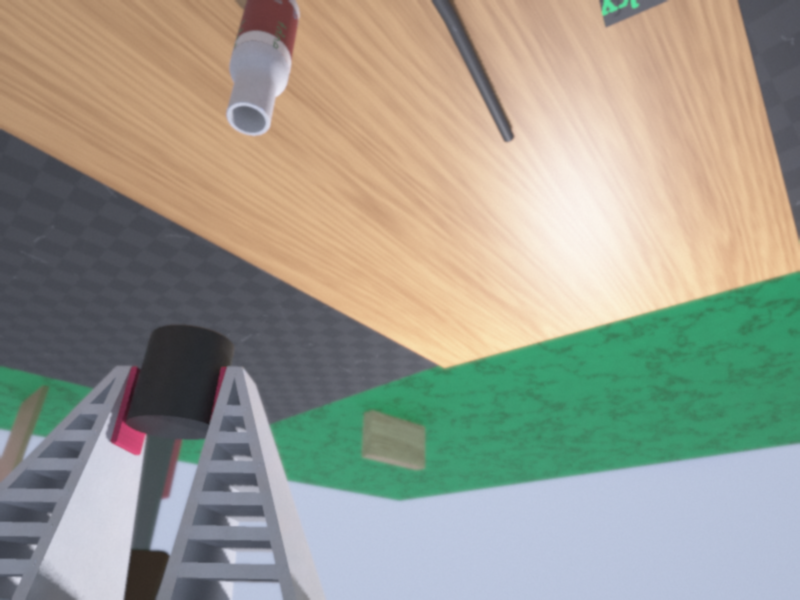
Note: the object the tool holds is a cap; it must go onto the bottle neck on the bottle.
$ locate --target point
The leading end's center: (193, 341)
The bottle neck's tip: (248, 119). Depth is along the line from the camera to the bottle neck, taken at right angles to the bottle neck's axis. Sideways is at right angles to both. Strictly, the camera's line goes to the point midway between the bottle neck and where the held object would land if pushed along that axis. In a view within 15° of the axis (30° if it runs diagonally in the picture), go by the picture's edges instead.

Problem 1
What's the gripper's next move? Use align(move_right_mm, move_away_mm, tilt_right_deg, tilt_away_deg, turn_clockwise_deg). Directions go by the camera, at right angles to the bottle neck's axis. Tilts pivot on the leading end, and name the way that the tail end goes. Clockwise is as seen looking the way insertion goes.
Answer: align(0.8, -0.4, 0, 0, 0)
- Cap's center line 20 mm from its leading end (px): (173, 428)
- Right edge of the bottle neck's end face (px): (269, 126)
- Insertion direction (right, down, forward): [0.02, -0.87, 0.49]
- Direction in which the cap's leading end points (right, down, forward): [0.02, -0.87, 0.49]
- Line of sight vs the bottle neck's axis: 44°

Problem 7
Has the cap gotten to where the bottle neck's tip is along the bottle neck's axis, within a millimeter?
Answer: No
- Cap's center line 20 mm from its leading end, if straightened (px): (173, 428)
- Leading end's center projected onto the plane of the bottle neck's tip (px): (245, 119)
